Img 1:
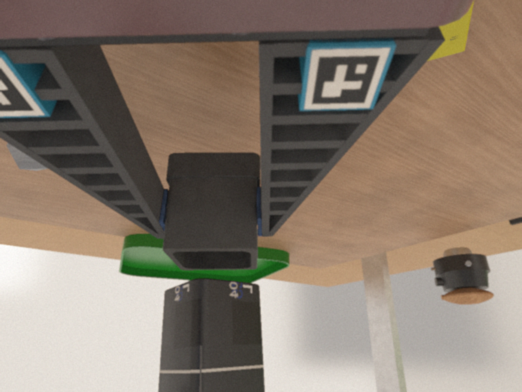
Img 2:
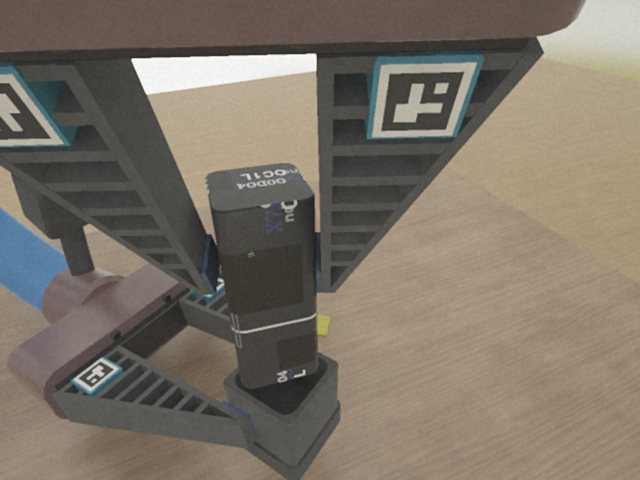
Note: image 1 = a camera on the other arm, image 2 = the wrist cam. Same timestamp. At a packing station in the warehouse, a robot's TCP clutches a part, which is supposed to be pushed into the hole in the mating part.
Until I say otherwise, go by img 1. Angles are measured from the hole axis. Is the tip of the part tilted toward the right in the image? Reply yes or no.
no
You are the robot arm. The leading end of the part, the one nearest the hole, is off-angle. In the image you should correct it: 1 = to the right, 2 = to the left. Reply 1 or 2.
1
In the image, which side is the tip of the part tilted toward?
Left
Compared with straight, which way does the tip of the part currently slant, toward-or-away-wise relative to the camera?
Away from the camera
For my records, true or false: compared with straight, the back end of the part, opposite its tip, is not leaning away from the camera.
True
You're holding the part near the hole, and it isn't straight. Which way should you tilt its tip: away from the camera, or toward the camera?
toward
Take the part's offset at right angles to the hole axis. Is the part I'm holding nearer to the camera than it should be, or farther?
It's nearer than it should be.
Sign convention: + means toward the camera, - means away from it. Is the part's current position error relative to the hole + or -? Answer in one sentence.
The error is +.
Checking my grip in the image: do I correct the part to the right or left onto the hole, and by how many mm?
Right, 0.8 mm
